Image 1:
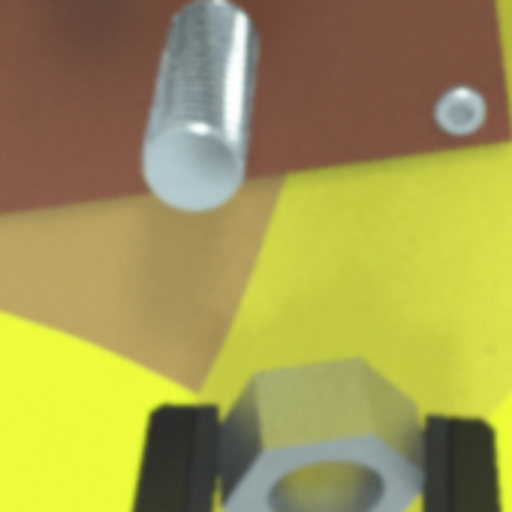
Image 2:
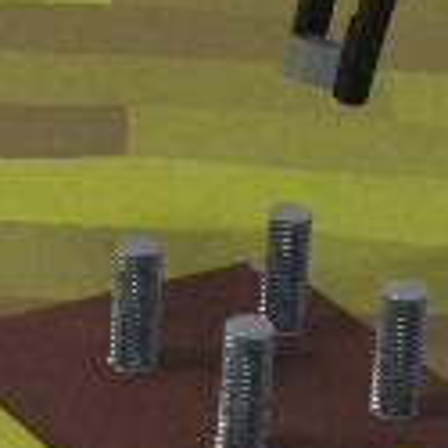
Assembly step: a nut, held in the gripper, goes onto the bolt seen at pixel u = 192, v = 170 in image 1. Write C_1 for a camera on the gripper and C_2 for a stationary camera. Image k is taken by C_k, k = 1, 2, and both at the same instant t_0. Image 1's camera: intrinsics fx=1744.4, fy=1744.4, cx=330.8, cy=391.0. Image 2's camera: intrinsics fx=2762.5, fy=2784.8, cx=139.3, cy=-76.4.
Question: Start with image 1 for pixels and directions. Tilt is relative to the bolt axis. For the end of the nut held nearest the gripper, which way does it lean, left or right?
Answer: right

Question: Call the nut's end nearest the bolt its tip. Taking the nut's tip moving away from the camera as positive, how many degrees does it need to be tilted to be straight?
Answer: 14°

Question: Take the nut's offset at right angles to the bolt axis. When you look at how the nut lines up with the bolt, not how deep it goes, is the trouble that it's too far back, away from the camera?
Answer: Yes

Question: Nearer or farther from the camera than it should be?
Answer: farther
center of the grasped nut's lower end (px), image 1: (314, 416)
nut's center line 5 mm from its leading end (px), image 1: (321, 461)
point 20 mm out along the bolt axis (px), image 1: (173, 290)
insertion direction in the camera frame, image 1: [0.02, -0.62, 0.78]
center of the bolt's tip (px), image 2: (290, 211)
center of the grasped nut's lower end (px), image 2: (321, 81)
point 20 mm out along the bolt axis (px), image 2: (297, 123)
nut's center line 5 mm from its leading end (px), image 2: (326, 59)
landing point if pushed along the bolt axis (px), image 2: (313, 182)
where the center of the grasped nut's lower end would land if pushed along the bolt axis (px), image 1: (321, 267)
